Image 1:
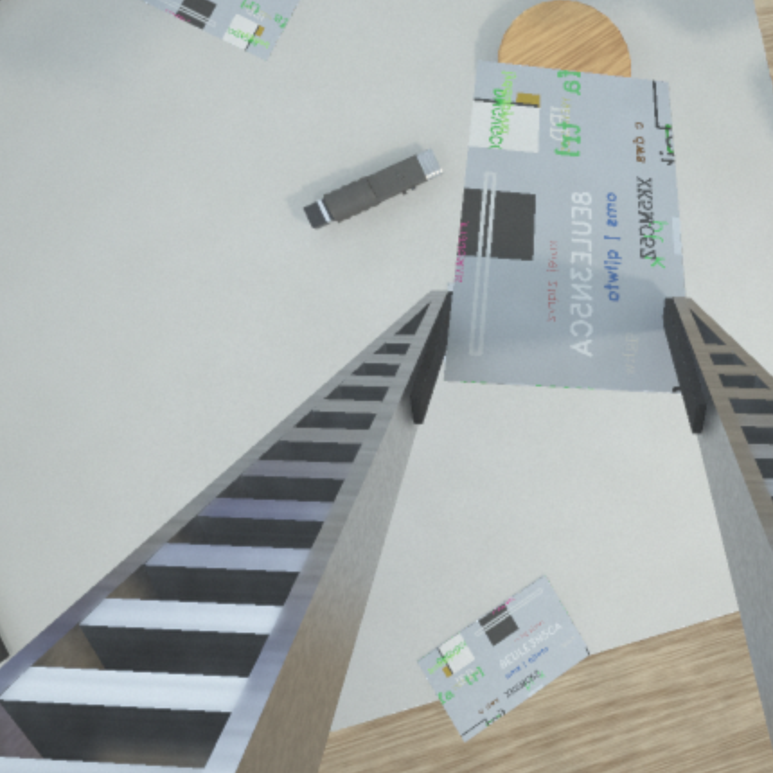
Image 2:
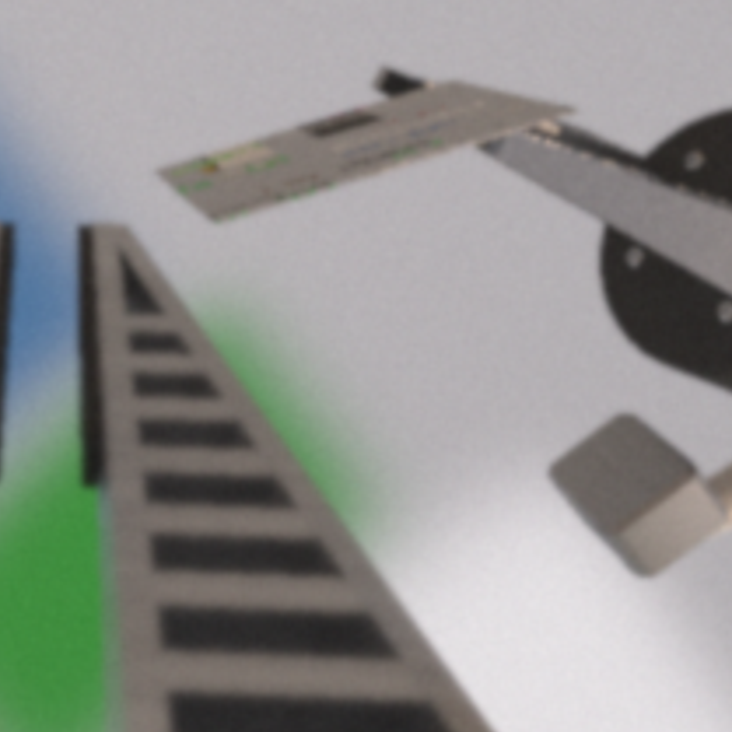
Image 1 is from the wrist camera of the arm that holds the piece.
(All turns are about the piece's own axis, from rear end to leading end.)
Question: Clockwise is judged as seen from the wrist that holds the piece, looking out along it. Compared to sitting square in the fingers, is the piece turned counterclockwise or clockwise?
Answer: Clockwise
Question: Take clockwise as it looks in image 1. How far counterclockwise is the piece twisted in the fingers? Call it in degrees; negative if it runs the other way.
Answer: -8.5
